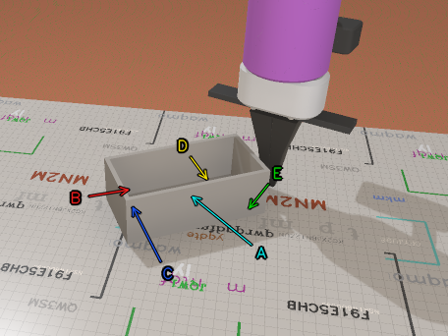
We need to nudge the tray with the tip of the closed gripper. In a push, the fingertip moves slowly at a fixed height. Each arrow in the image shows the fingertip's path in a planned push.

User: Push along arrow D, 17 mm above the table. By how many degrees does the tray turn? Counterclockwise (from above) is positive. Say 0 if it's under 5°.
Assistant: -22
